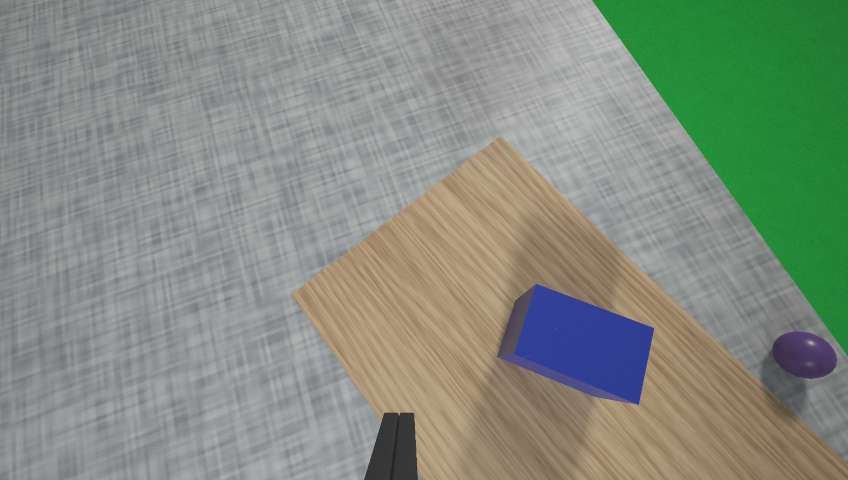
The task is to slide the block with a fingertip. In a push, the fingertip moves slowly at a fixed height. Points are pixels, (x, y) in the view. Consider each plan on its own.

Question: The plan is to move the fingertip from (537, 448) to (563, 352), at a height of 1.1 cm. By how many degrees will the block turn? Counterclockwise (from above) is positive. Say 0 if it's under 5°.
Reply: 19

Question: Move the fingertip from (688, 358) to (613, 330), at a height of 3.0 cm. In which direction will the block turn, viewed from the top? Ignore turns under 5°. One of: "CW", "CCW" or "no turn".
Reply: CCW

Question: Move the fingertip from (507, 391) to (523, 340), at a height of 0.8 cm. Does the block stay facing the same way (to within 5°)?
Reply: No

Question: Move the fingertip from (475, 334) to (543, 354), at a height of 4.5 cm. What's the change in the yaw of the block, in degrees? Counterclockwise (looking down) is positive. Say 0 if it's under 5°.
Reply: 19

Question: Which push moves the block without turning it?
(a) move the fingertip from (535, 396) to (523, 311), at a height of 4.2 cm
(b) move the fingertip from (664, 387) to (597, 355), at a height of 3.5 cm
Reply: (b)
